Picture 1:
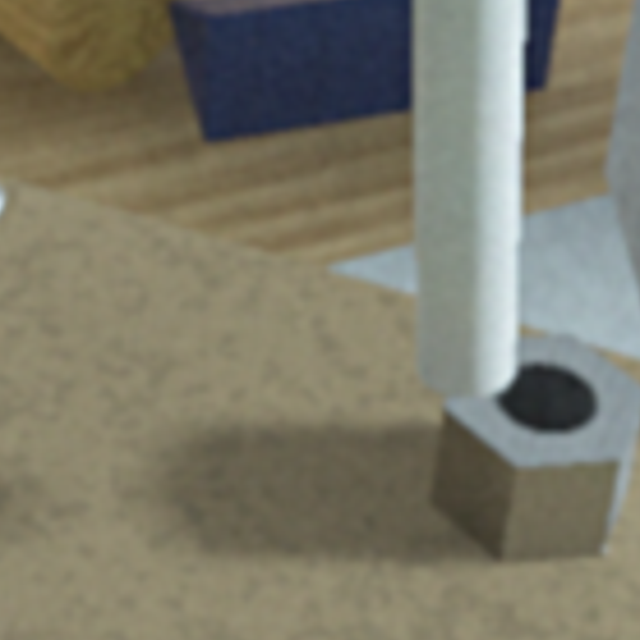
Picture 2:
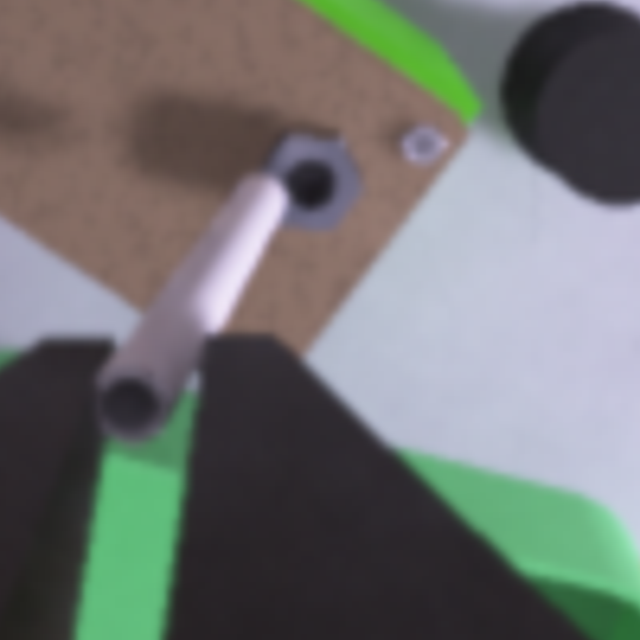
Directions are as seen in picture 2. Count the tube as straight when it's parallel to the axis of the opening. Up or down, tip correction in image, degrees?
Up 3°
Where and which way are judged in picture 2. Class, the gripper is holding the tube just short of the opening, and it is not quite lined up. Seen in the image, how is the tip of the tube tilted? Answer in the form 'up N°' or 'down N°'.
down 3°
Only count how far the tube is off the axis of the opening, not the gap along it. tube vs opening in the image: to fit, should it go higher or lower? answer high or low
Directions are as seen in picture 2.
high
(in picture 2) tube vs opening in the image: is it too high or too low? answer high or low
low
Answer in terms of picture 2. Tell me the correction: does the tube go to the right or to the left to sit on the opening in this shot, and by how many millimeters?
To the right, 7.5 millimeters
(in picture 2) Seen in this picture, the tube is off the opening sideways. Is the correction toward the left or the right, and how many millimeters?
Toward the right, 7.5 mm
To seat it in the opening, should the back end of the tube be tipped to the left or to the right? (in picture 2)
right
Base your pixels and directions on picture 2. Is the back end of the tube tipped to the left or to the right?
left
